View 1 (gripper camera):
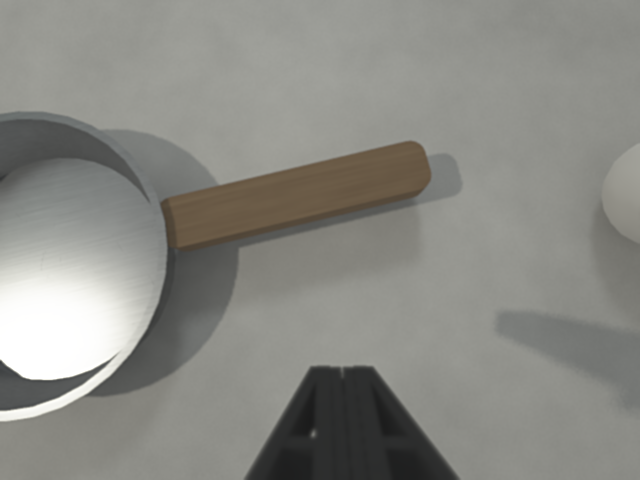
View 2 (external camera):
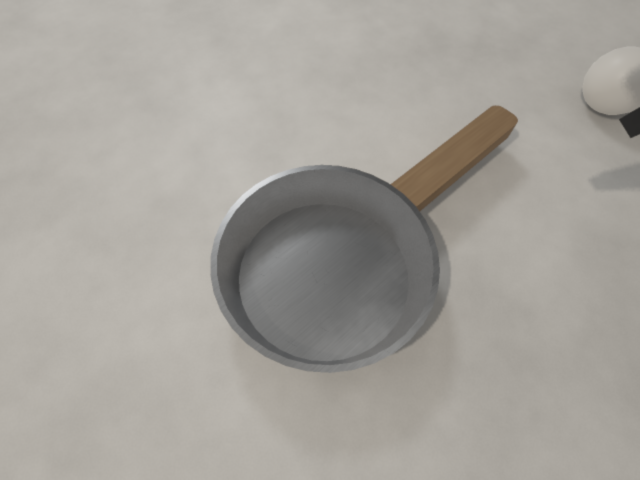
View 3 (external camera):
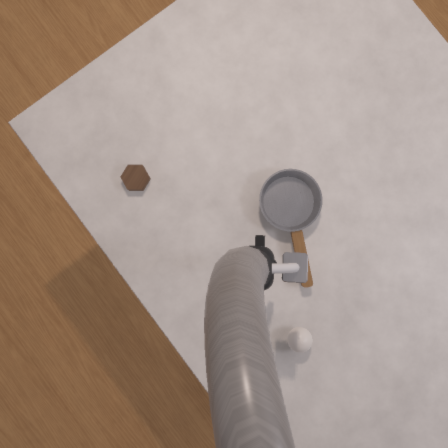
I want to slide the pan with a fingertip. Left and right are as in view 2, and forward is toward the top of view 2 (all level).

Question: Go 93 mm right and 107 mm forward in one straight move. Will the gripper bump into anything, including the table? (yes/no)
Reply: no
